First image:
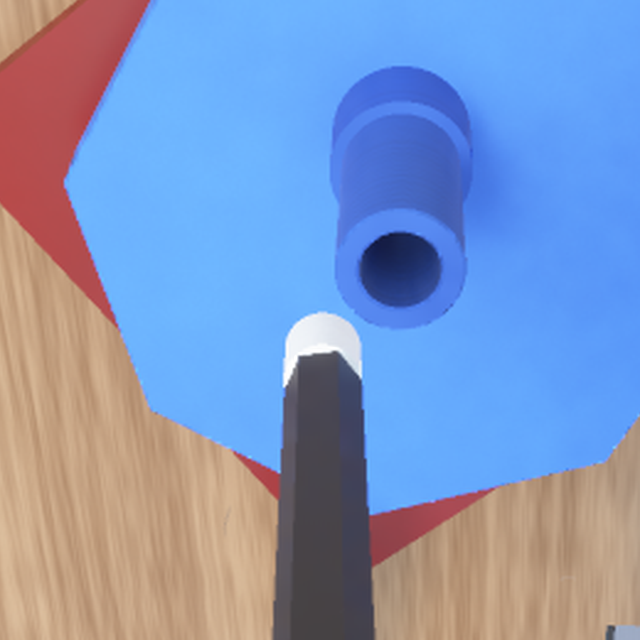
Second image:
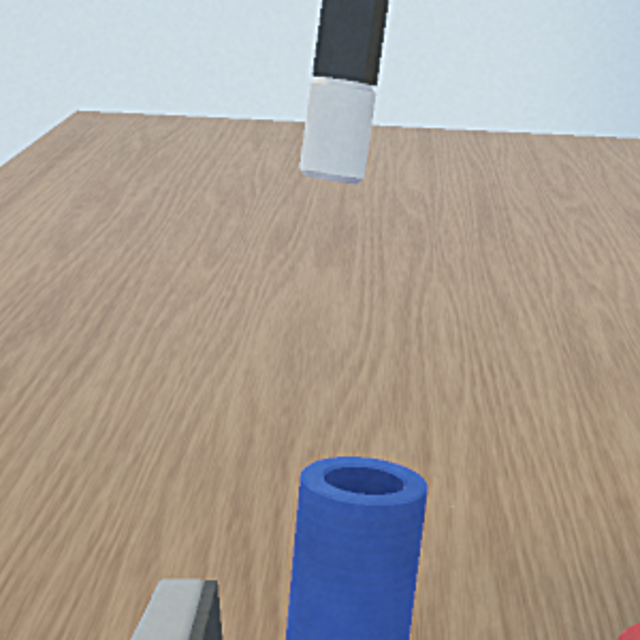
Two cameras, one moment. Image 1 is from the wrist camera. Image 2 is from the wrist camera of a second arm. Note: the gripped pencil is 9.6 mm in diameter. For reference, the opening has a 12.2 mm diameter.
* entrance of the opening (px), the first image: (400, 271)
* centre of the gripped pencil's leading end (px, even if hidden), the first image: (323, 346)
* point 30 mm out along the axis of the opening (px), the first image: (399, 365)
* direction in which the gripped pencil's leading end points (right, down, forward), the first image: [0.00, -0.47, 0.89]
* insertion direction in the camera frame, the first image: [0.04, -0.58, 0.81]
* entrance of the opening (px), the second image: (364, 478)
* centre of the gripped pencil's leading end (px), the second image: (331, 180)
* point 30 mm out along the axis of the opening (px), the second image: (385, 286)
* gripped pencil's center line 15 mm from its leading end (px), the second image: (345, 76)
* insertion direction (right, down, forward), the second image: [-0.12, 0.93, 0.34]
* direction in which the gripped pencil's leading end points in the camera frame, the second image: [-0.15, 0.96, 0.21]
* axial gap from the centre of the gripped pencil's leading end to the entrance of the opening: 43 mm
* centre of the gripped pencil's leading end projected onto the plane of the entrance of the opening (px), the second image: (306, 450)
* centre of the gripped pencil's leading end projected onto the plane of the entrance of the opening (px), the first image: (333, 212)

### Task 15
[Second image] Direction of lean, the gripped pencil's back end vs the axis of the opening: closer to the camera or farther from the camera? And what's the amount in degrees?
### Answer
8° farther

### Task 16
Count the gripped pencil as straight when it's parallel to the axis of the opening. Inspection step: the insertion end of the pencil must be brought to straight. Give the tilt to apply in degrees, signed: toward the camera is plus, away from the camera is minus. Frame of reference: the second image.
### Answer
-8°

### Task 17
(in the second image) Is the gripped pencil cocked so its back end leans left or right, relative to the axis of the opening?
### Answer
right

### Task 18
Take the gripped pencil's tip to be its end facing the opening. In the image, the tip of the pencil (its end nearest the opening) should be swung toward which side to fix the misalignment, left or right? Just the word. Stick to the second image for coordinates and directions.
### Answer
right

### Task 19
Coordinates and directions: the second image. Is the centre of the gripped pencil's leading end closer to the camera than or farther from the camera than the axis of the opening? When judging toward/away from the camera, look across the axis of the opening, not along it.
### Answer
farther

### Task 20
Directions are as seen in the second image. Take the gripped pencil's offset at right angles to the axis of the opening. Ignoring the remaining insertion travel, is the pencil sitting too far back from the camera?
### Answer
Yes.

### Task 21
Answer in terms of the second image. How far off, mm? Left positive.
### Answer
9 mm

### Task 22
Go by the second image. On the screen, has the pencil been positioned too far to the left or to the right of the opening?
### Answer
It has been positioned too far to the left.
